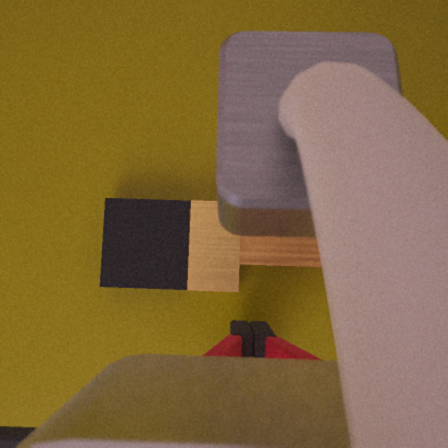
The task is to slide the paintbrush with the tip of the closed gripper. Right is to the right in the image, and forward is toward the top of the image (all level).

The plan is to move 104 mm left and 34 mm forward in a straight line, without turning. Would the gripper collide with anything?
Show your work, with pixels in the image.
Path of the gripper's tip: (248, 346) to (48, 279)
Height above the table: 7 mm to 7 mm
After 53 mm, a finger hits the paintbrush at (148, 288).
Answer: Yes
